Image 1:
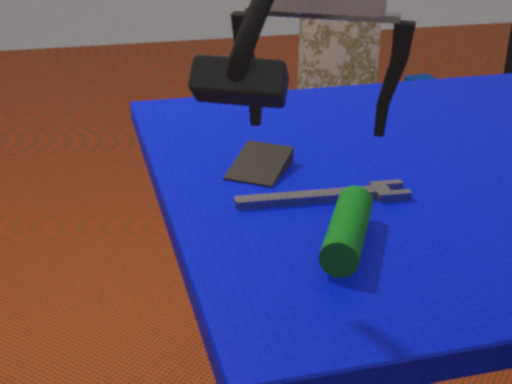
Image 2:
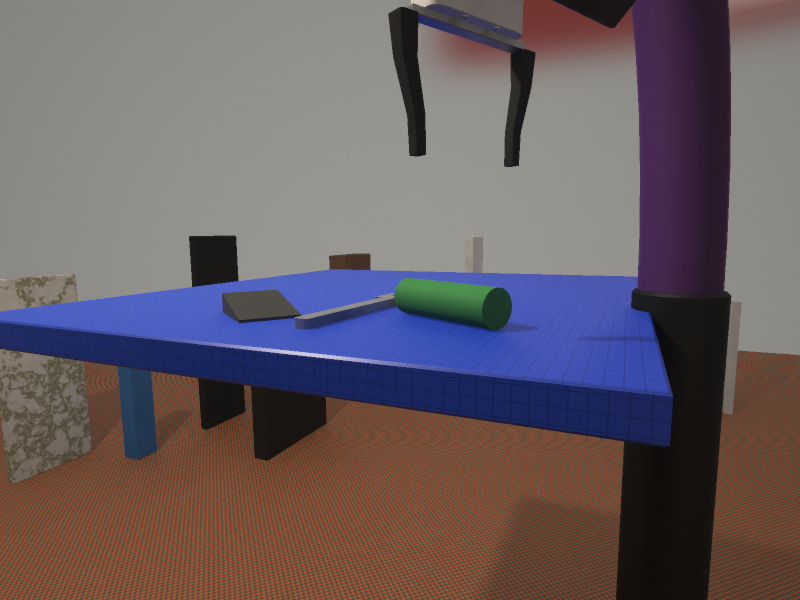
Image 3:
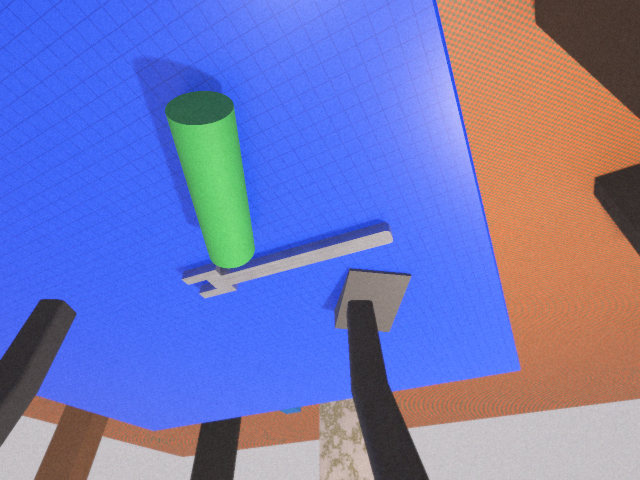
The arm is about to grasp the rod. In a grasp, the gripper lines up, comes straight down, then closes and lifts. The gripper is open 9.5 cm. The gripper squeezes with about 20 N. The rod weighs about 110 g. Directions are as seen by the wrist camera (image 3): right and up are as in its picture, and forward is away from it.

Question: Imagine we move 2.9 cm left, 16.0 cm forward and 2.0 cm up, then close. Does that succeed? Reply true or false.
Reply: true

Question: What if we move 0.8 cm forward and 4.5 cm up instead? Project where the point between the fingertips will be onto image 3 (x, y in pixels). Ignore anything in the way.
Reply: (216, 180)

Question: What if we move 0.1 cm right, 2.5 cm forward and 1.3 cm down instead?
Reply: (230, 328)

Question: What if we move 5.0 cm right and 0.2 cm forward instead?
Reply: (353, 307)

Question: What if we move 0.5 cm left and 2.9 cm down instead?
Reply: (195, 390)

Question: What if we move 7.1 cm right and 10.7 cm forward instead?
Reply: (371, 276)

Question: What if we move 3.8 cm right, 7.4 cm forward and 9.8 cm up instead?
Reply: (318, 103)

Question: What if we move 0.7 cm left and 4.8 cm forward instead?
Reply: (226, 289)

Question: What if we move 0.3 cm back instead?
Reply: (206, 309)
